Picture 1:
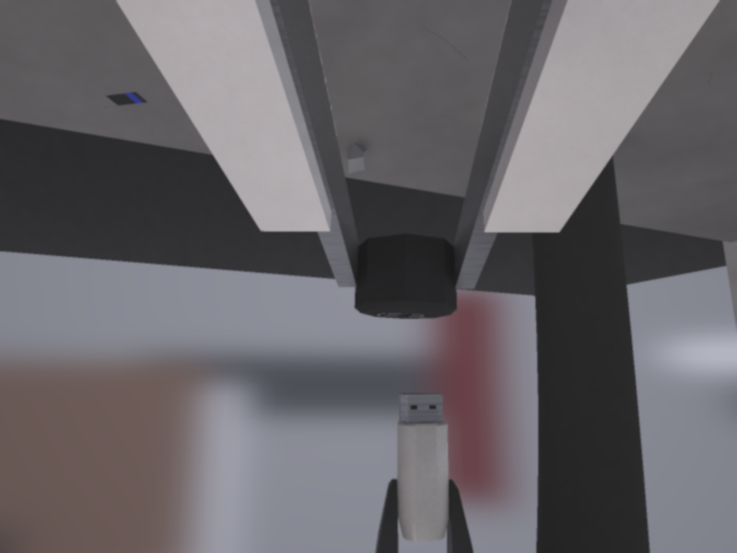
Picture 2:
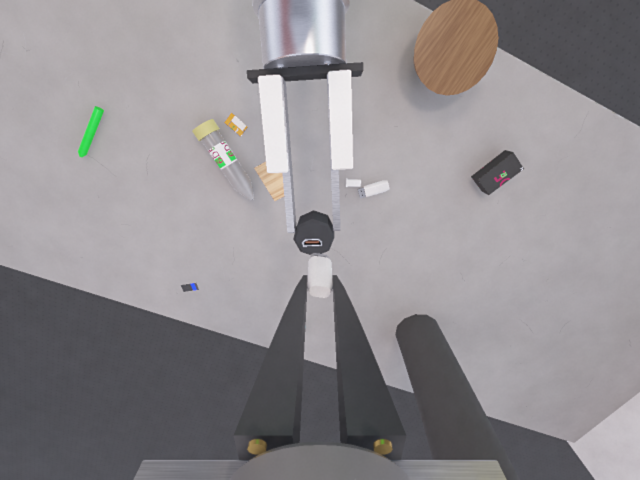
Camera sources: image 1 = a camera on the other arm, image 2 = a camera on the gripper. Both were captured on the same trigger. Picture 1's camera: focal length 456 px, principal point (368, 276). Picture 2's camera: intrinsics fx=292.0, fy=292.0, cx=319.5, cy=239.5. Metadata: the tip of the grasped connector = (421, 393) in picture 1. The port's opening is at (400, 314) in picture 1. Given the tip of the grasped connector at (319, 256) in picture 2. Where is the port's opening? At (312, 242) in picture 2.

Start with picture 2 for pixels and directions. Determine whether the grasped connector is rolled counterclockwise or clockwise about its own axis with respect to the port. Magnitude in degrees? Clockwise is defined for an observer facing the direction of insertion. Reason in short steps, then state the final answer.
Across its tip, its midline runs from (310, 254) to (329, 257)
Matched to the port, that would run from (310, 256) to (329, 255)
So it's rolled about 12° clockwise
So: 12° clockwise
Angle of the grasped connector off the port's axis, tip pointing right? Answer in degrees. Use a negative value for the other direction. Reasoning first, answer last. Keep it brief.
Tip at (319, 256)
30 mm back along its center line: (319, 279)
If it were straight, that would be at (318, 278)
The difference has a component of 1.2 px right
At about 1.55 px/mm, that's 1.2 / 1.55 = 0.8 mm
Its tail end leans asin(0.8 / 30) = 2° that way, so its tip points left
So: -2
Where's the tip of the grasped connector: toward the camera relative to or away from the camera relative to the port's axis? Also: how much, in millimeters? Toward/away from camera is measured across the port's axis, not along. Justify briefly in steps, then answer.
Picture 2: tip at (319, 256), port at (312, 242)
Picture 1: tip at (421, 393), port at (400, 314)
Let g be the gap along the axis, d the offset away from picture 2's camera, and s the offset to the right in picture 2
s ≈ 7.0 mm
In picture 2 it looks 9.4 mm out along the axis: 0.43 g + 0.9 d - 0.03 s = 9.4
In picture 1 it looks 25.3 mm out along the axis: 0.99 g + 0.12 d + 0.02 s = 25.3
Solving: g = 25.6 mm, d = -1.6 mm
So: 1.6 mm toward
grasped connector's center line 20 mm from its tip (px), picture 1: (422, 457)
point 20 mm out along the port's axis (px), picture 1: (399, 374)
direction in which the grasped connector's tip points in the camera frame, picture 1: [0.00, -0.99, 0.17]
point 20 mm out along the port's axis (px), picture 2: (310, 253)
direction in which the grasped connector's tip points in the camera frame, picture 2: [0.00, -0.45, 0.89]
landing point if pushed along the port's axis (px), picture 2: (320, 241)
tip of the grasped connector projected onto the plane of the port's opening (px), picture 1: (421, 315)
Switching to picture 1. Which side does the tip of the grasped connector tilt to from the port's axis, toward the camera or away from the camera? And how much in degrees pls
2° toward
